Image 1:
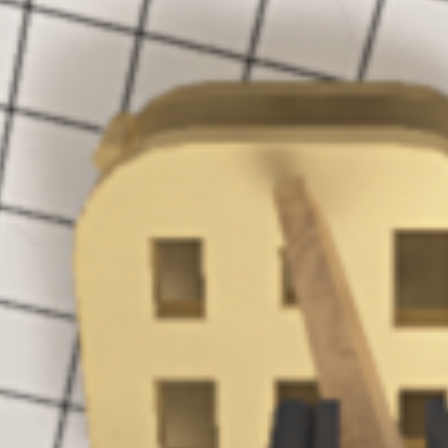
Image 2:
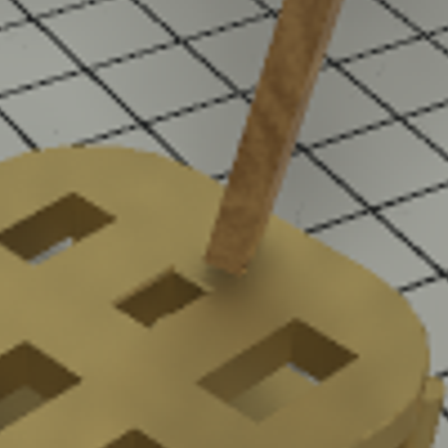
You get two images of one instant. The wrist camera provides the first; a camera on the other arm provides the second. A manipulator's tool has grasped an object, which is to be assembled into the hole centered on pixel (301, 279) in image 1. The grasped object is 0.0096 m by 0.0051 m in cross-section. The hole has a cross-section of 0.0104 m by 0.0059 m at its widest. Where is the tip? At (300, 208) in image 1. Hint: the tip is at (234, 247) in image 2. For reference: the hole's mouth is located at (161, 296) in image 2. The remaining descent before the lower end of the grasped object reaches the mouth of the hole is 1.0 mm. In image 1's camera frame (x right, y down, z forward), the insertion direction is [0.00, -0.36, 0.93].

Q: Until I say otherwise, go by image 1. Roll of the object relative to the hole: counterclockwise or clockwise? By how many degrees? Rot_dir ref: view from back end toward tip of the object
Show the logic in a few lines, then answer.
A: Across its tip, its midline runs from (285, 216) to (315, 201)
Matched to the hole, that would run from (283, 210) to (317, 207)
So it's rolled about 25° counterclockwise
Answer: counterclockwise, 25°
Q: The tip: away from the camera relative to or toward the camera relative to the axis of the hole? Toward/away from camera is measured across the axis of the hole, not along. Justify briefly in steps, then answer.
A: Image 1: tip at (300, 208), hole at (301, 279)
Image 2: tip at (234, 247), hole at (161, 296)
Let g be the gap along the axis, d the offset away from image 1's camera, and s the offset to the right in image 1
s ≈ -1.5 mm
In image 1 it looks -10.5 mm out along the axis: 0.48 g + 0.88 d + 0.01 s = -10.5
In image 2 it looks 6.3 mm out along the axis: 0.81 g - 0.38 d - 0.45 s = 6.3
Solving: g = 1.1 mm, d = -12.5 mm
Answer: toward
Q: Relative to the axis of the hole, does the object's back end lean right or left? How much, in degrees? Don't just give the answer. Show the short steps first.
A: Tip at (300, 208)
50 mm back along its center line: (346, 366)
If it were straight, that would be at (275, 394)
The difference has a component of 67.0 px right
At about 8.62 px/mm, that's 67.0 / 8.62 = 7.8 mm
Its back end leans asin(7.8 / 50) = 9° that way, so its tip points left
Answer: right, 9°
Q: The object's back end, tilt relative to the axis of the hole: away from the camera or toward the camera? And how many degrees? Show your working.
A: If it were straight, the object would be seen about 26° from end-on
It's seen about 22° from end-on
Its back end leans 26 - 22 = 4° toward the camera, so its tip points away from the camera
Answer: toward, 4°
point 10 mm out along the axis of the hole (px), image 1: (297, 312)
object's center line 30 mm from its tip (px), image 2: (305, 27)
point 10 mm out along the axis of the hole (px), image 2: (166, 224)
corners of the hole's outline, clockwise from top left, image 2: (114, 303), (174, 267), (208, 289), (148, 325)
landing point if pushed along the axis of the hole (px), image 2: (233, 254)
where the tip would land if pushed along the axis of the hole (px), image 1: (300, 206)
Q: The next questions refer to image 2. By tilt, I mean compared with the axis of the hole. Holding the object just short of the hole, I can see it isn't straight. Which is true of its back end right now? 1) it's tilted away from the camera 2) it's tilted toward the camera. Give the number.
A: 2
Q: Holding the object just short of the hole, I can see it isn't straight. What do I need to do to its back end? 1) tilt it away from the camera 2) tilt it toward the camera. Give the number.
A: 1
